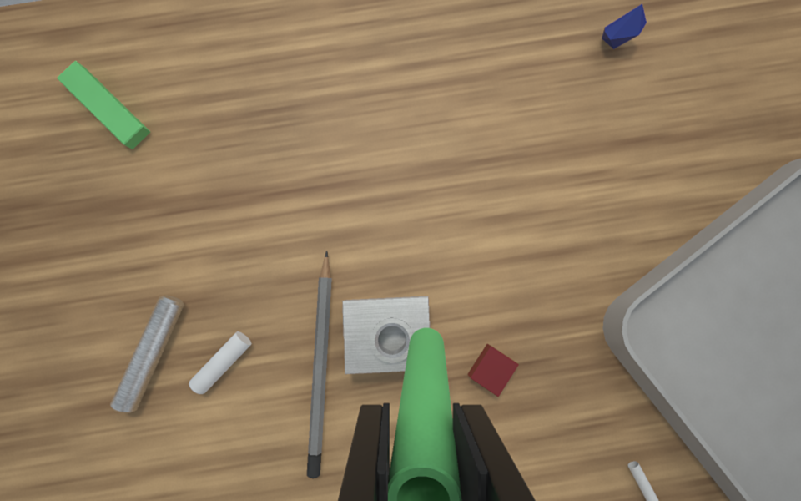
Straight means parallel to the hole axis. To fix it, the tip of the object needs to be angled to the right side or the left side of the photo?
It needs to be angled to the left side.

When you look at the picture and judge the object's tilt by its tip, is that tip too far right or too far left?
The tip is too far right.

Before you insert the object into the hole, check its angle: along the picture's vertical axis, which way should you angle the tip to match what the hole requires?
Down

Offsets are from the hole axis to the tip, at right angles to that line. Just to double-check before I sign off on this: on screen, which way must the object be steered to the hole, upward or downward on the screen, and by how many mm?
Downward, 3.4 mm

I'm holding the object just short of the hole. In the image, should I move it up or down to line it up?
down

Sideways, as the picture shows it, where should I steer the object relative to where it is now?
Further left

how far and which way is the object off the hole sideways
15.8 mm right

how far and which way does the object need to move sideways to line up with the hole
15.8 mm left
